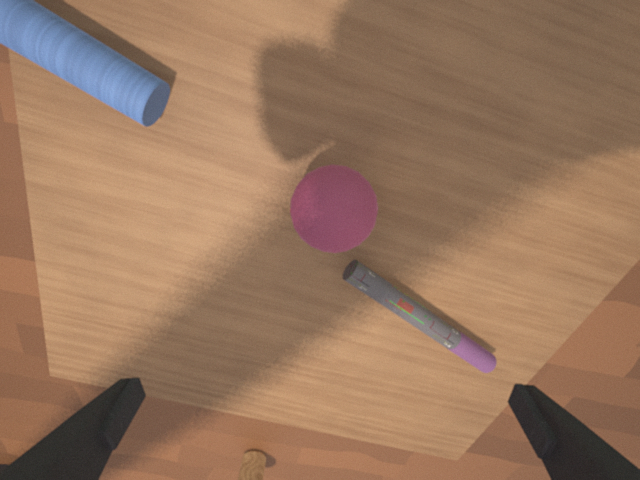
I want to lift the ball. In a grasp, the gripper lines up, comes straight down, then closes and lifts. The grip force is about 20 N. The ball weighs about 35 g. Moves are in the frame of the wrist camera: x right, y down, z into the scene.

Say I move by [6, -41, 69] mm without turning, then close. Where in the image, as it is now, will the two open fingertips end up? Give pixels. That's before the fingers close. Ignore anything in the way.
[234, 237] and [436, 238]

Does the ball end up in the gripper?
No
